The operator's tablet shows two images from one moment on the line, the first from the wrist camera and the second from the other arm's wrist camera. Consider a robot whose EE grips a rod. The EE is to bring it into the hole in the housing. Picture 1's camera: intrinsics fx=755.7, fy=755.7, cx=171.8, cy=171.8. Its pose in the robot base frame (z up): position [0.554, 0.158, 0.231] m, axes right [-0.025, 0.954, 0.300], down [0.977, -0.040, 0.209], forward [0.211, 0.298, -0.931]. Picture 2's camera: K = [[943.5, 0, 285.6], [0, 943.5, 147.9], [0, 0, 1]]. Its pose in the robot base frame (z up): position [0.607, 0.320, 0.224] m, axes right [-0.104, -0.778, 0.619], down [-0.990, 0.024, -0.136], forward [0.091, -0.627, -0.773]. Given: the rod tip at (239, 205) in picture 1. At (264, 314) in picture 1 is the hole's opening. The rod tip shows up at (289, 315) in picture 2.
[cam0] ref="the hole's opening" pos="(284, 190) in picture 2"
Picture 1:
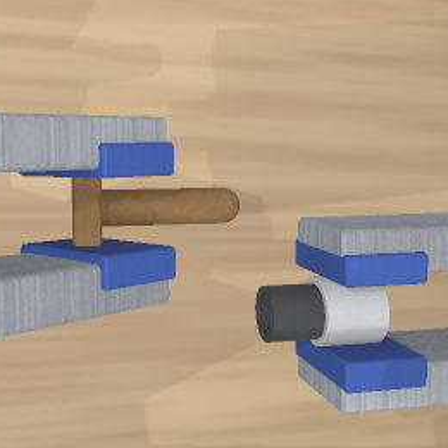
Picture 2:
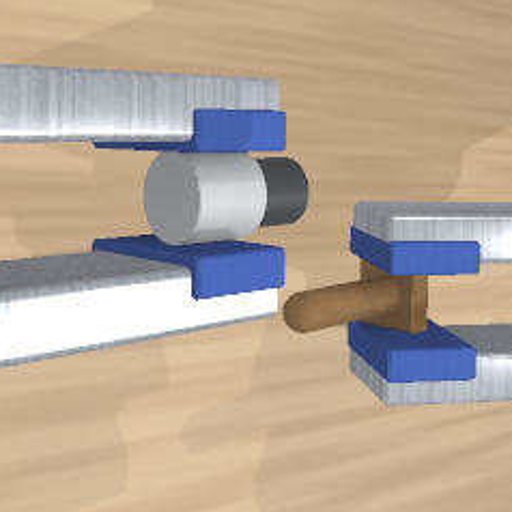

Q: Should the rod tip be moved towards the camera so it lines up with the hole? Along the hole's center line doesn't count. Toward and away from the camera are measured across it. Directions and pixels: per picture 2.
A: Yes
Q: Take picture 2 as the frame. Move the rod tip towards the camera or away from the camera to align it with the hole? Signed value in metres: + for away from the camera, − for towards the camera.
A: -0.007
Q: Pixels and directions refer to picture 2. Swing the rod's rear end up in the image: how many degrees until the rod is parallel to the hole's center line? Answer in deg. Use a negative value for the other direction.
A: -1
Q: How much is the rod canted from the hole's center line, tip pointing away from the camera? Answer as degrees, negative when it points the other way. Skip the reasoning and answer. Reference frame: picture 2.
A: -4
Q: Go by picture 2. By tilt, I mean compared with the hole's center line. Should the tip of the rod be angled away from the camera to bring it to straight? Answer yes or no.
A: yes
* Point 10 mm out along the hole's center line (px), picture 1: (216, 317)
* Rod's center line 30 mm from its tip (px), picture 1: (91, 208)
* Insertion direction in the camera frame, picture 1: [0.98, -0.02, 0.21]
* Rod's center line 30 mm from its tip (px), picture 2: (390, 293)
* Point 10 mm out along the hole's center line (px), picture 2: (325, 188)
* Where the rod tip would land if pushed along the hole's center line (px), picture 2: (271, 318)
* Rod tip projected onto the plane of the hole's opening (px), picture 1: (259, 204)
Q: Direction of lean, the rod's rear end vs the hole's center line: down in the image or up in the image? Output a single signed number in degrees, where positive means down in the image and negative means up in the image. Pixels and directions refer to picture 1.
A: -1
